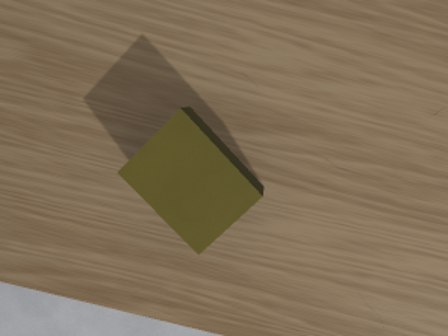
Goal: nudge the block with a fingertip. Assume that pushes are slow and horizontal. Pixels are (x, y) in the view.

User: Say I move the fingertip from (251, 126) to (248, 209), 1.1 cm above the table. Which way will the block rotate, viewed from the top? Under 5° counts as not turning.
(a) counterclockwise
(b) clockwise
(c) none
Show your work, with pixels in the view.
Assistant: In the view, it goes mostly down.
The center of mass is at (194, 180).
The push's line passes right of the center of mass.
Pushing down, right of the center of mass, turns it clockwise.
Answer: b
